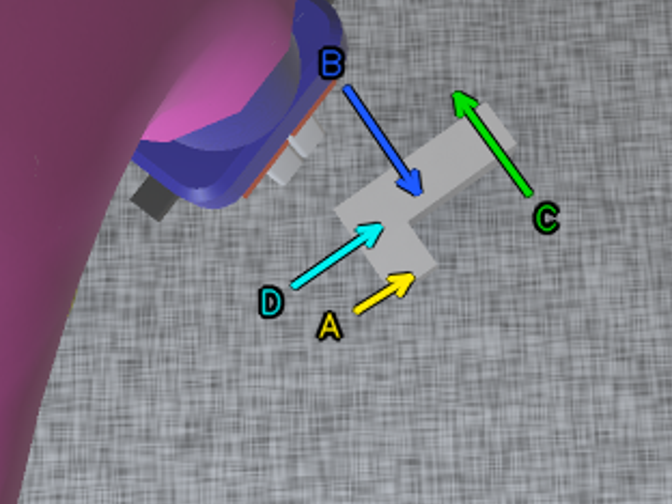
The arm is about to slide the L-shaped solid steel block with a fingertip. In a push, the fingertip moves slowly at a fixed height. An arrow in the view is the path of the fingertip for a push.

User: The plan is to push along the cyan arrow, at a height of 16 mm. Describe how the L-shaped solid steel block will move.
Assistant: It slides along with almost no turn.
